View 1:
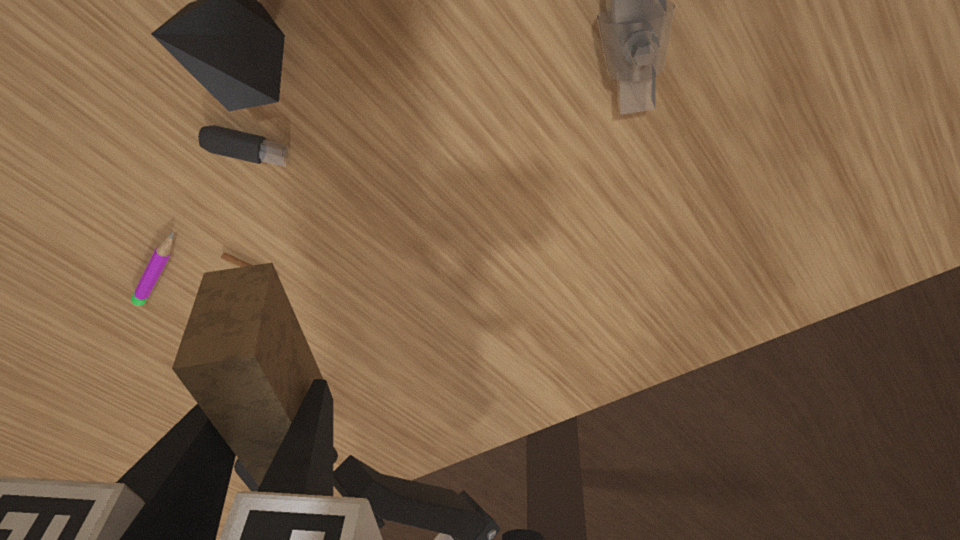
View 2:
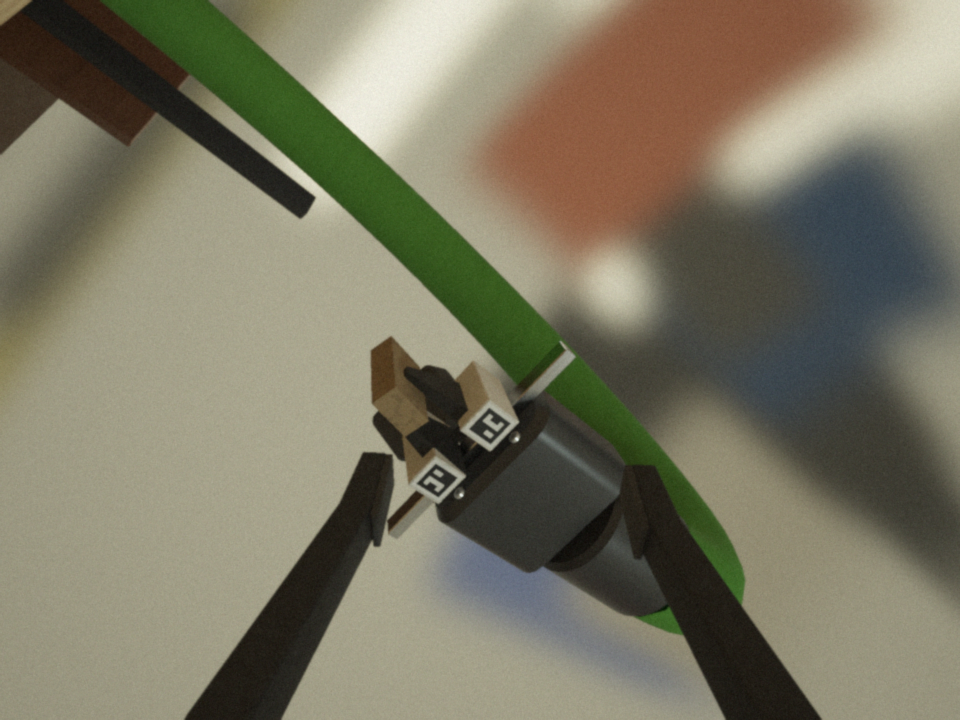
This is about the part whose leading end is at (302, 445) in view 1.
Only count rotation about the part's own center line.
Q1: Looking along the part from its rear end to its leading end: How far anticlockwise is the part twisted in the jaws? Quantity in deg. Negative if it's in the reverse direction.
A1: 12

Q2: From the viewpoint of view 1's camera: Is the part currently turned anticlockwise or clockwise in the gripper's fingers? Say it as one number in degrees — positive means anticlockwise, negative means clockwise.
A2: 12
